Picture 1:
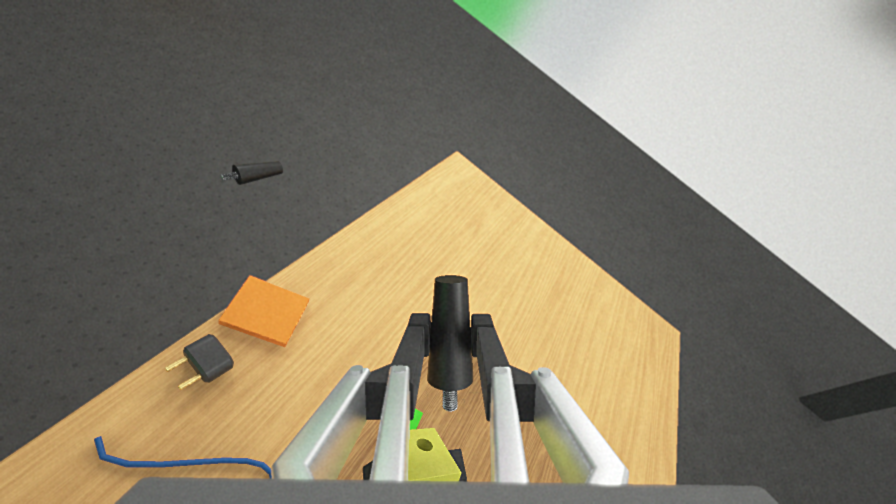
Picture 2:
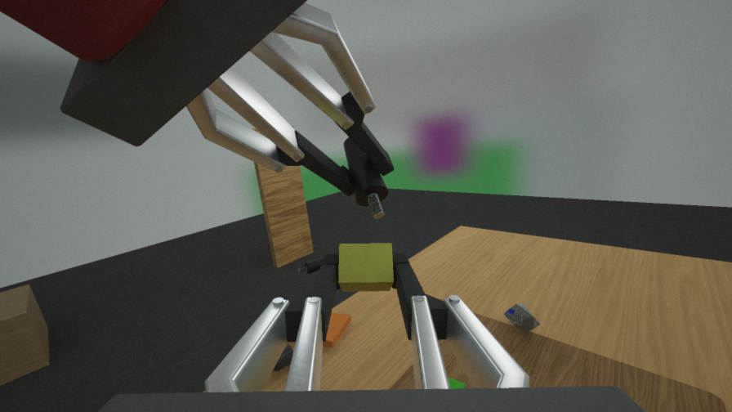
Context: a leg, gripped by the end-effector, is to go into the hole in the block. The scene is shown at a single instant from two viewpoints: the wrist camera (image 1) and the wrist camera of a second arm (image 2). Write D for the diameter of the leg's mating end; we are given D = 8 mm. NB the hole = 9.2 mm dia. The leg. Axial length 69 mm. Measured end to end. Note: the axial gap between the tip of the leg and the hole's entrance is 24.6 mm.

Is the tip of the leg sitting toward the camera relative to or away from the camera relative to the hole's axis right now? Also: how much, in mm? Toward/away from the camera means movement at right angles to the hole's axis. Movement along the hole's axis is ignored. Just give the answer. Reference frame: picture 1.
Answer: 1.6 mm away

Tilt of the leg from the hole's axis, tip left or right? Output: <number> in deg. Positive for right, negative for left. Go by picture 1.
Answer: +16.3

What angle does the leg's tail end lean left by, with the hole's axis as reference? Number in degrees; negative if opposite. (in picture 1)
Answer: +16.3

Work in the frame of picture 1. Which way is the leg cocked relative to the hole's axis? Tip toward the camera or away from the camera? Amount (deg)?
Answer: 3.5 degrees away
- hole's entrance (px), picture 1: (424, 444)
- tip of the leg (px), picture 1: (449, 407)
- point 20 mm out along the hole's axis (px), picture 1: (435, 412)
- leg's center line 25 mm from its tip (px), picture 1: (450, 363)
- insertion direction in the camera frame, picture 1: [-0.29, 0.94, 0.17]
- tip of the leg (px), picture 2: (379, 215)
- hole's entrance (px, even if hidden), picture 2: (370, 252)
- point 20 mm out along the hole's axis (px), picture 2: (370, 223)
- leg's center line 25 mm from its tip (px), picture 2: (368, 186)
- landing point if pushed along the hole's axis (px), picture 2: (380, 251)
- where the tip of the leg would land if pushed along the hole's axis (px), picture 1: (436, 447)

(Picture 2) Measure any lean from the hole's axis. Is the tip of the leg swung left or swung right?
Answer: It's swung right.

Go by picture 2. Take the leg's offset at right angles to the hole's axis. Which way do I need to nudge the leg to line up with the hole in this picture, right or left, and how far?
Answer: Left, 6.1 mm

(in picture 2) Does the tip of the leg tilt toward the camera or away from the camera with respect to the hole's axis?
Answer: toward

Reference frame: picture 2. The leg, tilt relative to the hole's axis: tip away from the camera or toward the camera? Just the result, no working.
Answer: toward
